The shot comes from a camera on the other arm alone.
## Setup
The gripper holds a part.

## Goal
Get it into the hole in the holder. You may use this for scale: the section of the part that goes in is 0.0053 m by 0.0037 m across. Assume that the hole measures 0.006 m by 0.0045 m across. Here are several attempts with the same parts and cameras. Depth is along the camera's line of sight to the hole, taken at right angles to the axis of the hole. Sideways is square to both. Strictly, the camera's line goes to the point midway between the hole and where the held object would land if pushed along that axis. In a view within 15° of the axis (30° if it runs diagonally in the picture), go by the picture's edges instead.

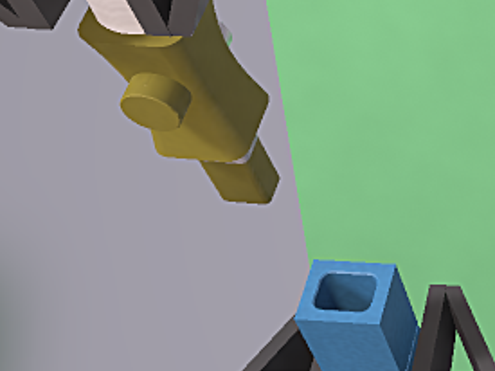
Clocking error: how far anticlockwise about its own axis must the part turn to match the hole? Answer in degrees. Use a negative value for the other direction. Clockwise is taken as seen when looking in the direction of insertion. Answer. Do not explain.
2
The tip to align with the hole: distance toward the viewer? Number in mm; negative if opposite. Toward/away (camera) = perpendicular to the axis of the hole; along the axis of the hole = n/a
10.3
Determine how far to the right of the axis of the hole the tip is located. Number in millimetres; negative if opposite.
-4.0
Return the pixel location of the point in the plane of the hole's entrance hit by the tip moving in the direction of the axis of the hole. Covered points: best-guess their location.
(276, 237)
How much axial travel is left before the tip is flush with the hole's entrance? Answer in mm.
8.9 mm

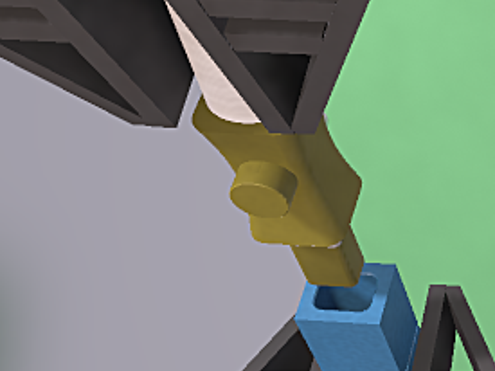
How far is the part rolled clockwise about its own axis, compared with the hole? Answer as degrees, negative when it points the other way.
0
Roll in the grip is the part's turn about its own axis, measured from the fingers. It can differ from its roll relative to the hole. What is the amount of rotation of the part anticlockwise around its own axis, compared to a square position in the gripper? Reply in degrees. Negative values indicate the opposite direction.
0
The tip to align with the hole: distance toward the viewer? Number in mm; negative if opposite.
0.0
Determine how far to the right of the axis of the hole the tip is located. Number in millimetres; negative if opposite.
0.0
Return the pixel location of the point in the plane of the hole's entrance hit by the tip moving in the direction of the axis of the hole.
(345, 291)
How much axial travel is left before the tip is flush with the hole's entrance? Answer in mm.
3.8 mm

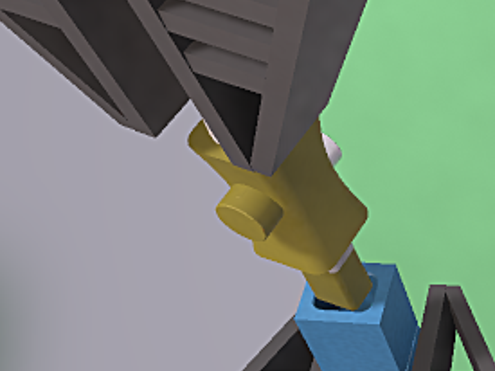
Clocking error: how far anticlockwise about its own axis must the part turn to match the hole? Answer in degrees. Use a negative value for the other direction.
18
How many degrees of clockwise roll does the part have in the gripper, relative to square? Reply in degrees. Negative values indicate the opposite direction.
0
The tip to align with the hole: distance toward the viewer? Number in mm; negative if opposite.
-0.1
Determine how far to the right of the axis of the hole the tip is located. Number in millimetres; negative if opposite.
-0.1
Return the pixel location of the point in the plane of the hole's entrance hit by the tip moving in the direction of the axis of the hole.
(345, 292)
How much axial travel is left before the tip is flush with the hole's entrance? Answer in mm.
0.3 mm

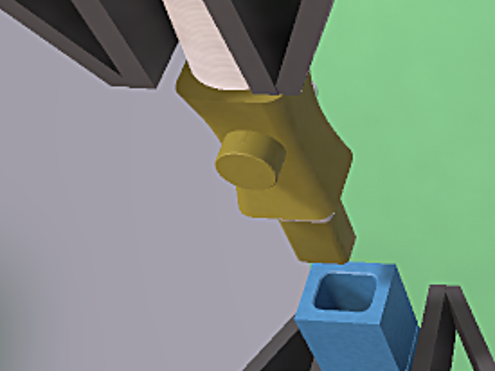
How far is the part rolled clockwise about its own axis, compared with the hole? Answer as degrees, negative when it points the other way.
0
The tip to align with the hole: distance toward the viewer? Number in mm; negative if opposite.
0.1
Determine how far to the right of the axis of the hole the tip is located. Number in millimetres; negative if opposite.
0.1
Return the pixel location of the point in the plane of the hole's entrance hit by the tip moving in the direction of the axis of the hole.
(346, 290)
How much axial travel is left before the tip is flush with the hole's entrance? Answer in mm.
7.8 mm

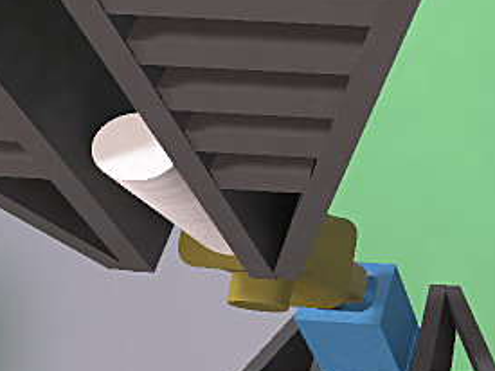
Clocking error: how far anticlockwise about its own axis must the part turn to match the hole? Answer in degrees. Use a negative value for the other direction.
0
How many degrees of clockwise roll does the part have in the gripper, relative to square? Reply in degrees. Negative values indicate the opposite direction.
0
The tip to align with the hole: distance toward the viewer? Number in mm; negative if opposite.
-0.1
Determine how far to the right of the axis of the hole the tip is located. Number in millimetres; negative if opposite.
-0.2
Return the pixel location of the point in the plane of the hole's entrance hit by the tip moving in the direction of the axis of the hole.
(344, 292)
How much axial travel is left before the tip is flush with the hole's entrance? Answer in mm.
1.5 mm

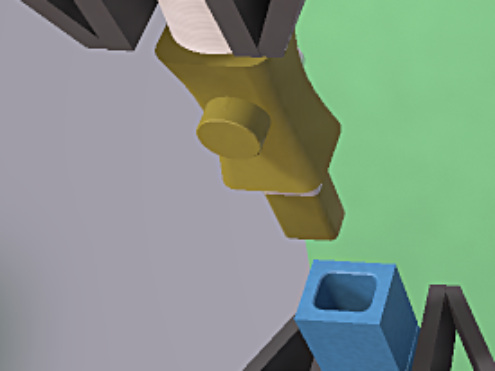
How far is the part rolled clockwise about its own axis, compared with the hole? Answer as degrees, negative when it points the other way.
0
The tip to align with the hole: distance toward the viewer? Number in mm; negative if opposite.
0.0
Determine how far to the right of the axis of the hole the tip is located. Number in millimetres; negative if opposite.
0.0
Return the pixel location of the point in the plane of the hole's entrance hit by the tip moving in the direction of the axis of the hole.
(345, 291)
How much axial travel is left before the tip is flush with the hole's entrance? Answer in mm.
12.1 mm

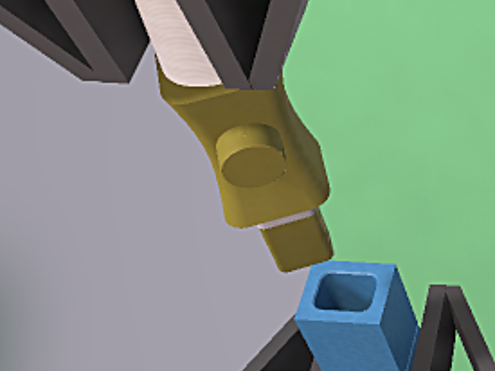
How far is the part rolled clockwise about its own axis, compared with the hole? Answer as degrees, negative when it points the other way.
-25
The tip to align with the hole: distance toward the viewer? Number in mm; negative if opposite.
-1.2
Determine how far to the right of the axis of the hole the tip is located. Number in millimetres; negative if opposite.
-2.0
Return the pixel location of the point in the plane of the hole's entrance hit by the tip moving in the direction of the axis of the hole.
(331, 308)
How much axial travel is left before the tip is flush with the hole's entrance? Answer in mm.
10.4 mm

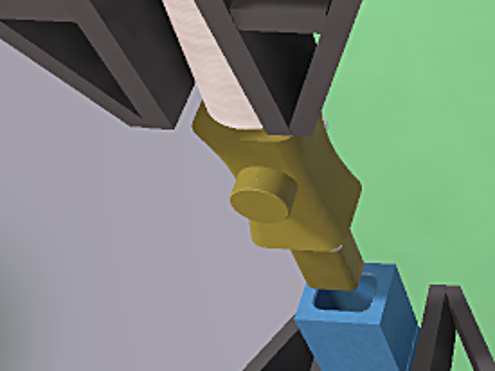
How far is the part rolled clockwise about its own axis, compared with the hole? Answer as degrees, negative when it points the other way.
0
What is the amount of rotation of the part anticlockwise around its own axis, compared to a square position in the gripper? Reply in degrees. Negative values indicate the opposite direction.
0
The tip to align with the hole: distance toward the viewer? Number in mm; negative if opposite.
0.1
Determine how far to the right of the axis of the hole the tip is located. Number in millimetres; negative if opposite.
-0.2
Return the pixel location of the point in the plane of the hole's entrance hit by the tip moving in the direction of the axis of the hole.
(343, 291)
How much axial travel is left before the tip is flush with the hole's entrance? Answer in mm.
3.1 mm
